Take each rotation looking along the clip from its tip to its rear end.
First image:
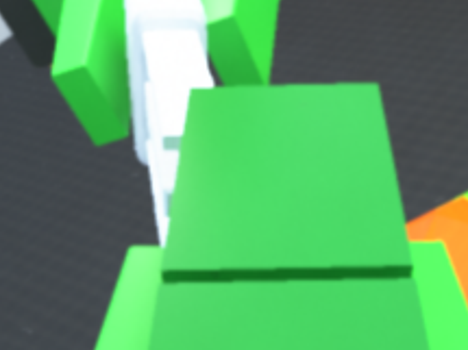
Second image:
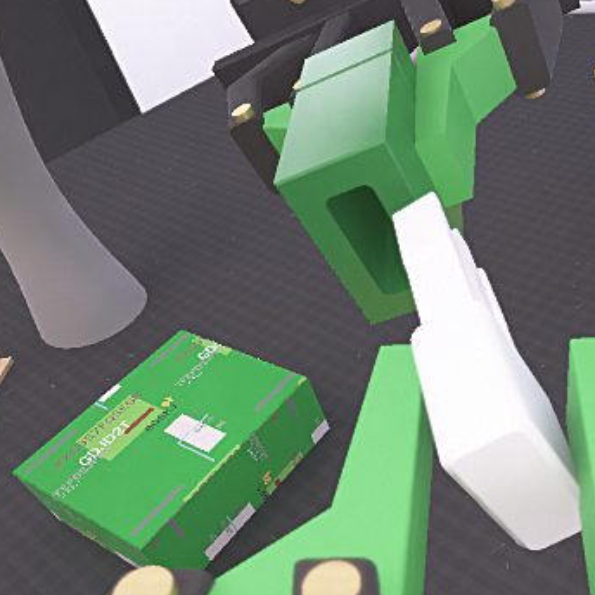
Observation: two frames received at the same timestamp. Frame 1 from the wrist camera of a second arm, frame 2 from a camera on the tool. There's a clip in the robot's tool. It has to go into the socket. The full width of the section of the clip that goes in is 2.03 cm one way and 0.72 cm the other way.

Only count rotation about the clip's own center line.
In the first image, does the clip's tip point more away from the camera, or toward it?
toward
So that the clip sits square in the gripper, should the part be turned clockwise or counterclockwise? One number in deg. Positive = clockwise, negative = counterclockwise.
-24.1
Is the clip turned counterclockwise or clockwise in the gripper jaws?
clockwise
